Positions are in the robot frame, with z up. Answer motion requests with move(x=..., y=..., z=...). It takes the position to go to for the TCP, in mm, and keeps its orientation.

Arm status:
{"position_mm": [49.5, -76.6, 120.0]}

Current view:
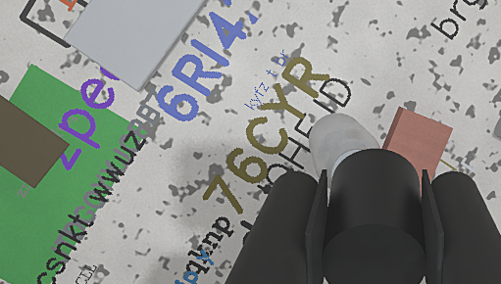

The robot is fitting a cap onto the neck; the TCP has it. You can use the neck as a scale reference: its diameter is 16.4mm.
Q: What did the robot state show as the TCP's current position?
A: [49.5, -76.6, 120.0]
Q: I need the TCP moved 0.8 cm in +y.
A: move(x=49.5, y=-68.6, z=120.0)
